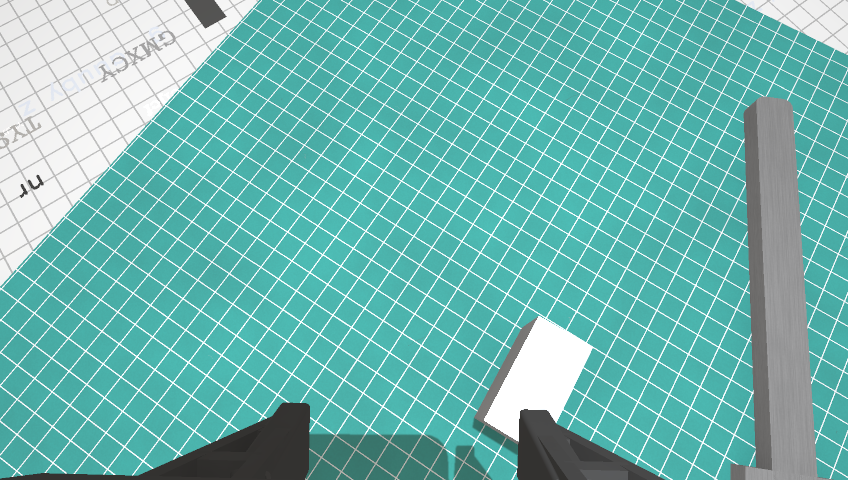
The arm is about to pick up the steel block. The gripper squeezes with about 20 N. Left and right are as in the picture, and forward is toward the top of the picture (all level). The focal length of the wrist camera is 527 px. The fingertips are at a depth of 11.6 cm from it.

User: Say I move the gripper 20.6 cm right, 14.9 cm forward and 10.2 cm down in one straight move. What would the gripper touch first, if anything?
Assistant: Nothing
